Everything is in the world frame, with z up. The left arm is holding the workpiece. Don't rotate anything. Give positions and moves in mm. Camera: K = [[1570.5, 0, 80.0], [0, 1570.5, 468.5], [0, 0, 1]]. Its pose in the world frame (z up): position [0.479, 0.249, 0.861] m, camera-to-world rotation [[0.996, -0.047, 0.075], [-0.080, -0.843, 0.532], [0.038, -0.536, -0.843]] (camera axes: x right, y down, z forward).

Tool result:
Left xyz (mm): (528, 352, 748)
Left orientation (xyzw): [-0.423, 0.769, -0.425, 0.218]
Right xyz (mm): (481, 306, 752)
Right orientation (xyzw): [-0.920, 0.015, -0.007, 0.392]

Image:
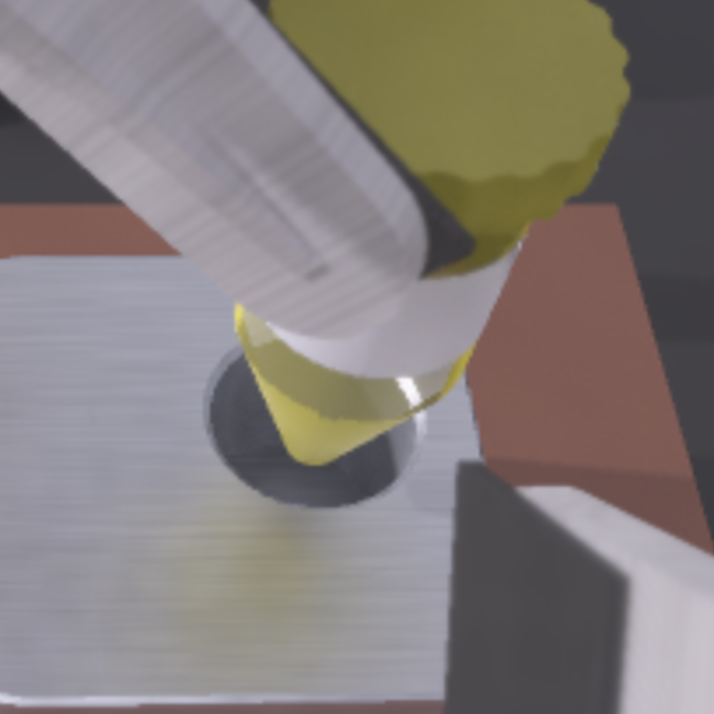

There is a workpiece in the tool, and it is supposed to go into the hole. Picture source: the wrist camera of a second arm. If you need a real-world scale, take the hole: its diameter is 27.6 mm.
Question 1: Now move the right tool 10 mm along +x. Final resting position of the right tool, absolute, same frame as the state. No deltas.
(491, 306, 752)
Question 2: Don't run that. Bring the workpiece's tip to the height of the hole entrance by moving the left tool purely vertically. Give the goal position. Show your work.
Now at (528, 352, 748)
Move by (0, 0, -8)
x: 528 + 0 = 528
y: 352 + 0 = 352
z: 748 - 8 = 740
So: (528, 352, 740)
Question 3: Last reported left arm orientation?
[-0.423, 0.769, -0.425, 0.218]
